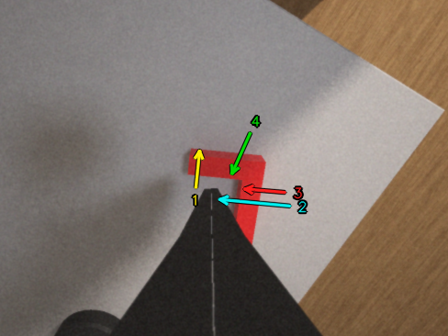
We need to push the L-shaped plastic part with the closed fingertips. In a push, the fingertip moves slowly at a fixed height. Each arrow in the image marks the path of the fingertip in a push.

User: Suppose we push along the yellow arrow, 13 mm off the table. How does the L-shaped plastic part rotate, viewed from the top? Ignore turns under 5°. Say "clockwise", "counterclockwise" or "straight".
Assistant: clockwise
